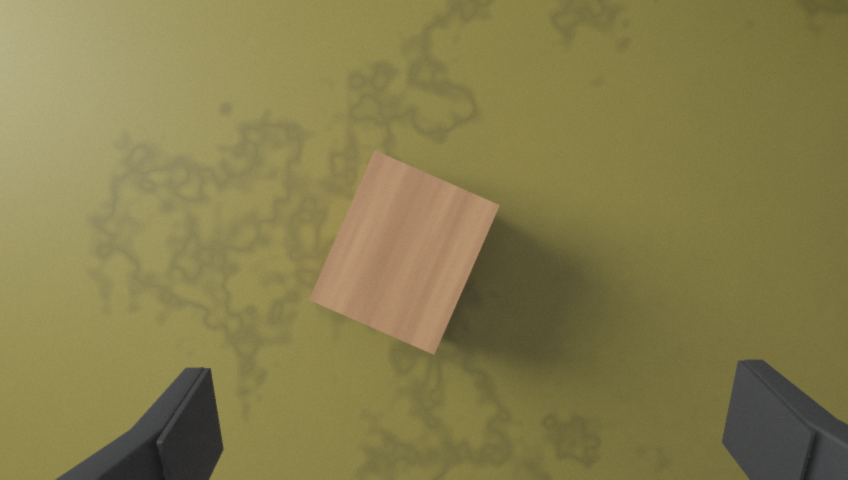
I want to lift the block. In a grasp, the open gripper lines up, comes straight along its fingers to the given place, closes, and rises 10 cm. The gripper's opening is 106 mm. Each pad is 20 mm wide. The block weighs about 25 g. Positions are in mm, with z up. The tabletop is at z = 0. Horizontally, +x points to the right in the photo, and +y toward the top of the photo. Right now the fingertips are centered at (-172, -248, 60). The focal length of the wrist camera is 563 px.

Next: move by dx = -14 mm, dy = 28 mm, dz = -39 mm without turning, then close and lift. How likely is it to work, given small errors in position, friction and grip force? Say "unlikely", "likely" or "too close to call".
too close to call
